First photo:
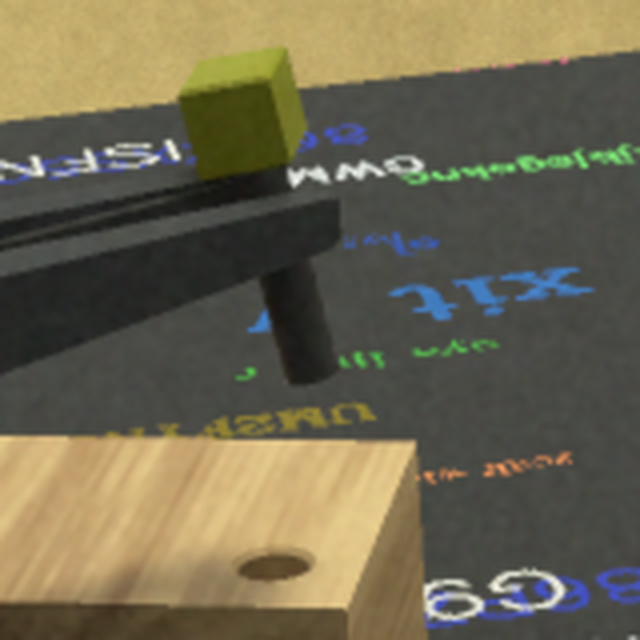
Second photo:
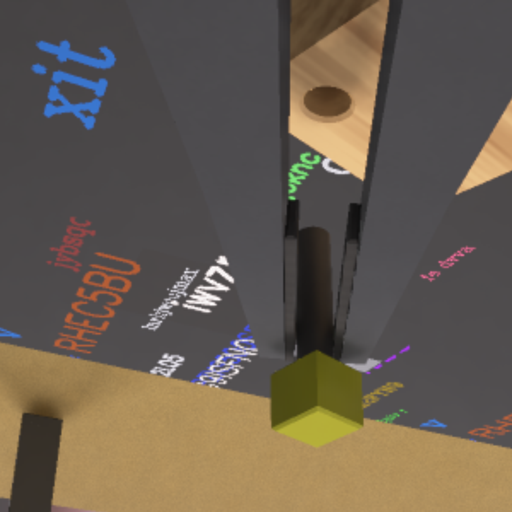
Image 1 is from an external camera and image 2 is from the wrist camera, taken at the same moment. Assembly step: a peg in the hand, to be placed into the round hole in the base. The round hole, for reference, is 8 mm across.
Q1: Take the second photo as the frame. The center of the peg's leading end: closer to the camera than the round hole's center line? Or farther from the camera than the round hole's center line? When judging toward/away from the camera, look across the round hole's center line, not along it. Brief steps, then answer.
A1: The second photo: tip at (312, 238), round hole at (327, 105)
The first photo: tip at (312, 373), round hole at (273, 563)
Let g be the gap along the axis, d the offset away from the second photo's camera, and s the offset to the right in the second photo
s ≈ -0.8 mm
In the second photo it looks 20.5 mm out along the axis: 0.81 g + 0.59 d = 20.5
In the first photo it looks 5.6 mm across the axis (right is positive): 0.86 d - 0.5 s = 5.6
Solving: g = 20.9 mm, d = 6.0 mm
So: Farther
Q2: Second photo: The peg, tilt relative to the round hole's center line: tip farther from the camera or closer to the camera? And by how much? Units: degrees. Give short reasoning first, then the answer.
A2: If it were straight, the peg would be seen about 61° from end-on
It's seen about 52° from end-on
Its rear end leans 61 - 52 = 9° closer to the camera, so its tip points farther from the camera
So: 9° farther
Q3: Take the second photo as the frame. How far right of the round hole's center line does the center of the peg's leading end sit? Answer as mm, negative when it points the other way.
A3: -0.8
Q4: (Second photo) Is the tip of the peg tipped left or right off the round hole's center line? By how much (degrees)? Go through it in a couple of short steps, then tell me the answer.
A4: Tip at (312, 238)
30 mm back along its center line: (316, 396)
If it were straight, that would be at (298, 407)
The difference has a component of 16.5 px right
At about 6.27 px/mm, that's 16.5 / 6.27 = 2.6 mm
Its rear end leans asin(2.6 / 30) = 5° that way, so its tip points left
So: 5° left
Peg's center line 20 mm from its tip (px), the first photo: (267, 204)
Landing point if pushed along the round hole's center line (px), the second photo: (320, 127)
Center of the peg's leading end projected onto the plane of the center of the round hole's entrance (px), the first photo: (324, 551)
